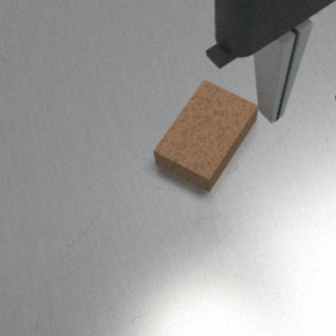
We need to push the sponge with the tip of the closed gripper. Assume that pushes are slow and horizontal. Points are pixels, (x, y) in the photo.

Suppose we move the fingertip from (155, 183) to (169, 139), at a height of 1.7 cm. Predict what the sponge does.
It slides, and turns clockwise by about 20° (seen from above).
